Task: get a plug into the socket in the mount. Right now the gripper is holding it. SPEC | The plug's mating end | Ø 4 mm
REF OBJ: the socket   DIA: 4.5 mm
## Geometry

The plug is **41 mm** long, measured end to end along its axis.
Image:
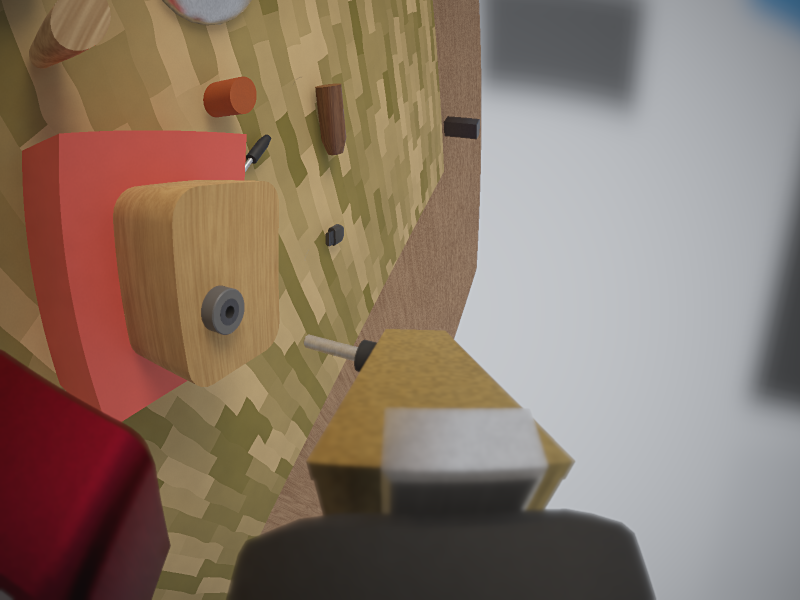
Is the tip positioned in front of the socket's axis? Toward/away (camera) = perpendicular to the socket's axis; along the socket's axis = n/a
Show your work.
Tip at (306,340), socket at (229,312)
Gap along the axis ≈ 33.6 mm
Pushed straight in, it lands at (224,316)
Its miss has a component of 3.7 px toward the viewer
Scale that way ≈ 1.93 px/mm
Offset = 3.7 / 1.93 = 1.9 mm
Answer: Yes
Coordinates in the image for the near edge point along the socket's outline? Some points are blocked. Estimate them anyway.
(225,310)
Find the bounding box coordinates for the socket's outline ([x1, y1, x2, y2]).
[225, 305, 234, 318]
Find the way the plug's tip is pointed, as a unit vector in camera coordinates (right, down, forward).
[-0.93, -0.20, 0.31]
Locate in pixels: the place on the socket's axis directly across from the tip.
(310,335)
